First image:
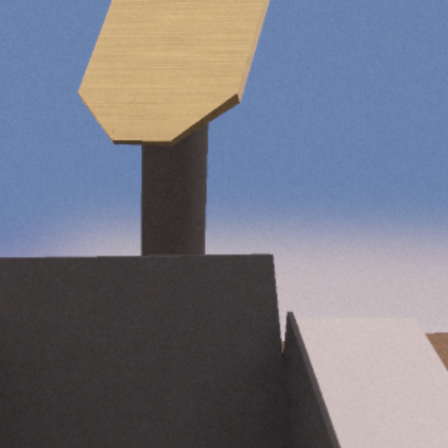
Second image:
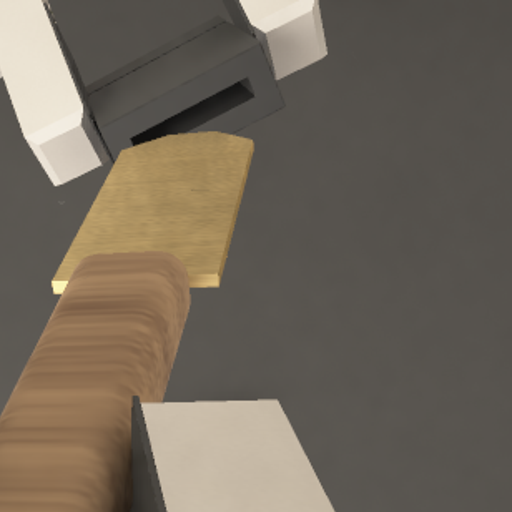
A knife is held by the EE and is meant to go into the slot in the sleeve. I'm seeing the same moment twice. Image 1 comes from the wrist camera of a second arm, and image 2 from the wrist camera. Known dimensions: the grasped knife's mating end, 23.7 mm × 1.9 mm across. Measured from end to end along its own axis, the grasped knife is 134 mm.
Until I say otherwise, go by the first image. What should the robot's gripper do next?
Swing the knife's tail end 17.2° left, pivoting on its leading end. Turn it 18.6° counterclockwise, as seen from its tail end. Shift the knife 2 mm left and 2 mm away from the camera. Then guide it straight in.
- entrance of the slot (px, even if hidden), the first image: [127, 281]
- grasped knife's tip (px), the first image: [141, 142]
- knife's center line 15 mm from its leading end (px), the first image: [169, 59]
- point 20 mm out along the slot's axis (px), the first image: [123, 153]
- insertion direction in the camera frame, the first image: [0.03, 0.93, -0.37]
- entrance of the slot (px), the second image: [192, 117]
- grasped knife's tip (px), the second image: [192, 135]
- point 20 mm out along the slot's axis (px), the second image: [207, 137]
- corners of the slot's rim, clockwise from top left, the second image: [129, 138], [247, 76], [255, 96], [138, 157]
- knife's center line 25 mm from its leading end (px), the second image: [172, 185]
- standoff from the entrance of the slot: 20 mm
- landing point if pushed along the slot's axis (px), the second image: [177, 115]
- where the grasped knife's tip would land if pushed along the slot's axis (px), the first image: [147, 274]
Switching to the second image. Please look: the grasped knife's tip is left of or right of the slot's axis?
left
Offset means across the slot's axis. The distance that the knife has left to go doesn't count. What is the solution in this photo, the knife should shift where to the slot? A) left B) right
B
